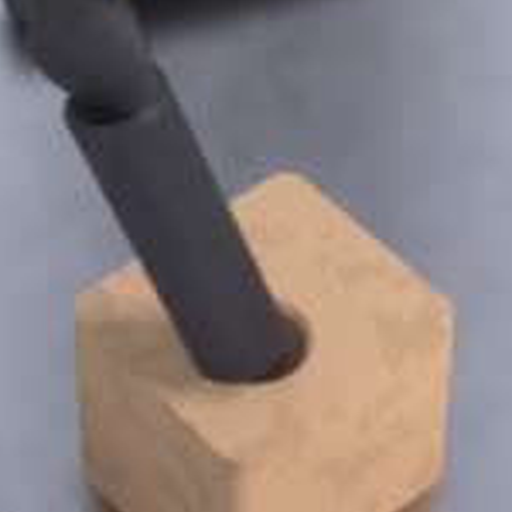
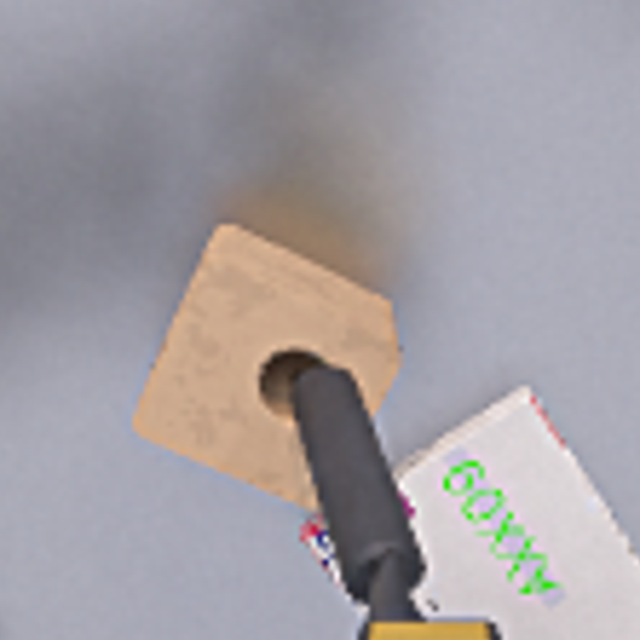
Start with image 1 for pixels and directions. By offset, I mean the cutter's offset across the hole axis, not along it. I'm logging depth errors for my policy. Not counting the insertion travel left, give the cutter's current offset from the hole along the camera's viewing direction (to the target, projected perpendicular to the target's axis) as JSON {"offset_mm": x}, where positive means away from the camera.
{"offset_mm": -3.7}

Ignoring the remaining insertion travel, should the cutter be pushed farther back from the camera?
Yes.

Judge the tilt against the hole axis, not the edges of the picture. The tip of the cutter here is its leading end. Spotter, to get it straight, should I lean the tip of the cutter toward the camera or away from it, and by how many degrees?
Toward the camera, 4.2°

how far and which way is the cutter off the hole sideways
1.2 mm left

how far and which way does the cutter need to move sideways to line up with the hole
1.2 mm right

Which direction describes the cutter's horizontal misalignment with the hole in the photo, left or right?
Left

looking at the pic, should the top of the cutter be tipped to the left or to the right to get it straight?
right

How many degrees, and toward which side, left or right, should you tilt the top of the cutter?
17.1 degrees, right

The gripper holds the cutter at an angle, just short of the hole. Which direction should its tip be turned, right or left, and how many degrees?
Left, 17.1 degrees
